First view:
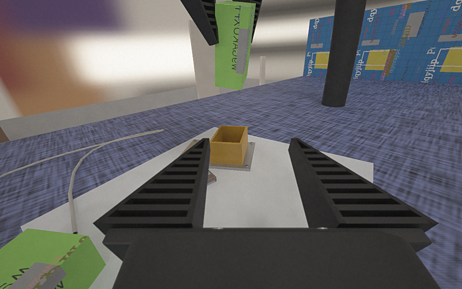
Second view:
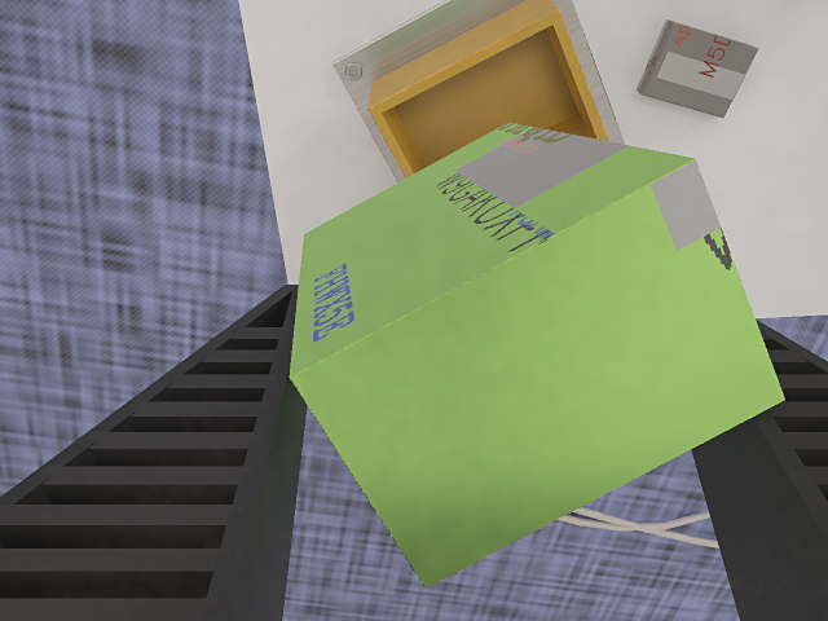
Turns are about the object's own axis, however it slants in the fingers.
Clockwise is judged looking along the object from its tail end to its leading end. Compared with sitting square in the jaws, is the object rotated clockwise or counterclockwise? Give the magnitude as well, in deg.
28° counterclockwise

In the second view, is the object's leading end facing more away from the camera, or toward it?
Away

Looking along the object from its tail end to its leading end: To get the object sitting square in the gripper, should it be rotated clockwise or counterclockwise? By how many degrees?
28° clockwise
